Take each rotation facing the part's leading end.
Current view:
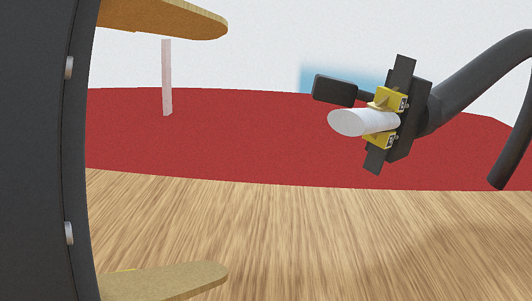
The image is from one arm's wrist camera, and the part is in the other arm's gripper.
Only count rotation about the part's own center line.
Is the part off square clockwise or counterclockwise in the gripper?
Counterclockwise
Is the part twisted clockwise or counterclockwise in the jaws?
Counterclockwise
